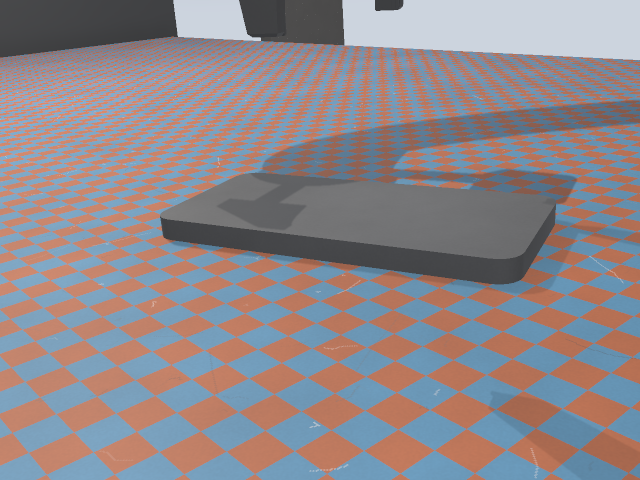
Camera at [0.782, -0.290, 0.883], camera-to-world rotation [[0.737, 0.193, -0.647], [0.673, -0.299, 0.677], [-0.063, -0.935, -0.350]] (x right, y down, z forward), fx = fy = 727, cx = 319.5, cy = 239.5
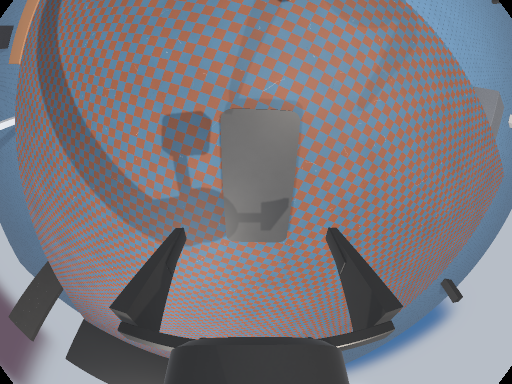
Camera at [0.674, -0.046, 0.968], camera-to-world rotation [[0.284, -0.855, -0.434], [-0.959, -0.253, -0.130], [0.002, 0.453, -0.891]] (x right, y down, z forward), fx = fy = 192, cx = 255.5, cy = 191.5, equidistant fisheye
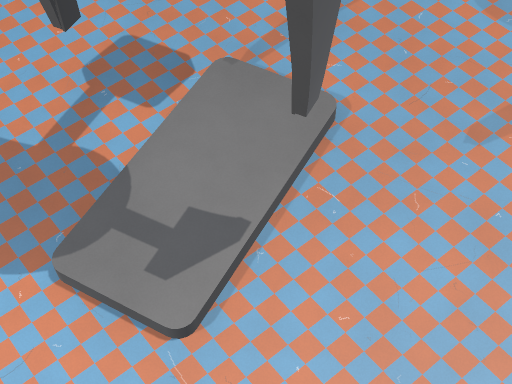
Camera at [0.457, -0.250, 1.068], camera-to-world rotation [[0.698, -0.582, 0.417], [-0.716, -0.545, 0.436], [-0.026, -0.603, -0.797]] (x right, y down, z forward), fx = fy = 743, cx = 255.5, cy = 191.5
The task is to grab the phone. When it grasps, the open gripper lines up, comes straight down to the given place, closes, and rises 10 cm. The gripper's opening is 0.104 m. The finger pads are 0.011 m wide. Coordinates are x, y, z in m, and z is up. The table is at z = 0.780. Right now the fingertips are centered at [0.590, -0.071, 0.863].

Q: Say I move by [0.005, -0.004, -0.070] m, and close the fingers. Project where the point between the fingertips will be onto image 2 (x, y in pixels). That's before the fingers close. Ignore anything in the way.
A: [261, 186]

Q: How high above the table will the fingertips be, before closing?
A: 0.013 m

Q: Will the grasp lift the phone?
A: No
